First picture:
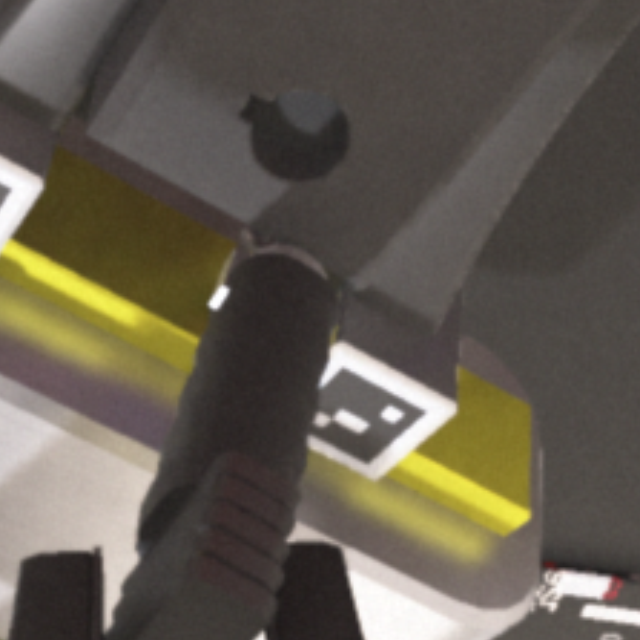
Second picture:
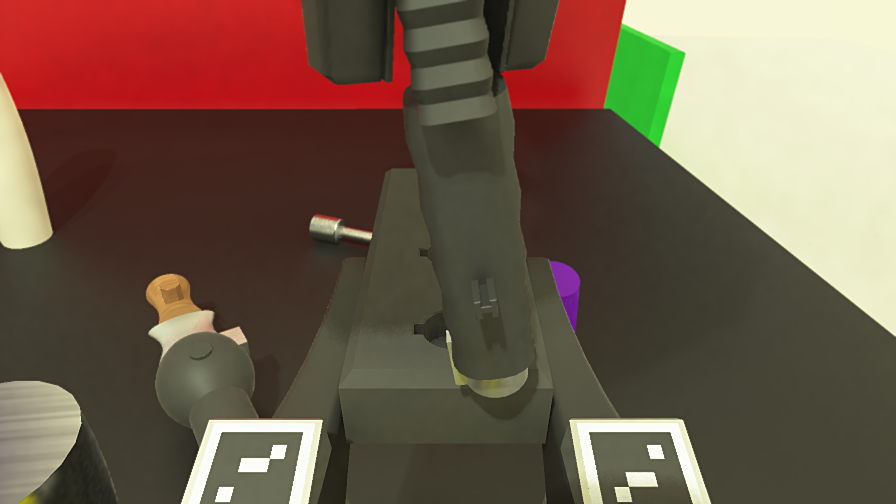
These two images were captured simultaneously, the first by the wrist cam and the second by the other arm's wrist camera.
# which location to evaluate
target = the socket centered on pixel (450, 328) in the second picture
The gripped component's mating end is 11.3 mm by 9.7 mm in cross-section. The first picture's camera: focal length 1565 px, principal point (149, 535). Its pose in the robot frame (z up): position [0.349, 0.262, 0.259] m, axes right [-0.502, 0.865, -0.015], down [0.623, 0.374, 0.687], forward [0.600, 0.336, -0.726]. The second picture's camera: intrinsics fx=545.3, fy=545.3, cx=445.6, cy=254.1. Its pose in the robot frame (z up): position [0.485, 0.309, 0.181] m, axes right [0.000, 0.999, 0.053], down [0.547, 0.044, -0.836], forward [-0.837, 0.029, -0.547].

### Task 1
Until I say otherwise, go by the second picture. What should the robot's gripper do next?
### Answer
Swing the gripped component's rear end 8.9° right, pivoting on its tip. Shift the gripped component 7.9 mm left and 13.4 mm away from the camera. Then slide it straight in.
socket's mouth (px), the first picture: (300, 138)
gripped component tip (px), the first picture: (282, 284)
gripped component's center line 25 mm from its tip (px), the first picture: (245, 414)
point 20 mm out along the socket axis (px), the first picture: (302, 244)
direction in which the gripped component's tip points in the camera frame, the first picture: [0.21, -0.61, 0.77]
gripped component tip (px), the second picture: (496, 374)
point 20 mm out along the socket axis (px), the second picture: (451, 231)
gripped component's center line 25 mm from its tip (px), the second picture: (476, 240)
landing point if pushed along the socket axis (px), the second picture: (495, 386)
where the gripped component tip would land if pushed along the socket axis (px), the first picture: (282, 270)
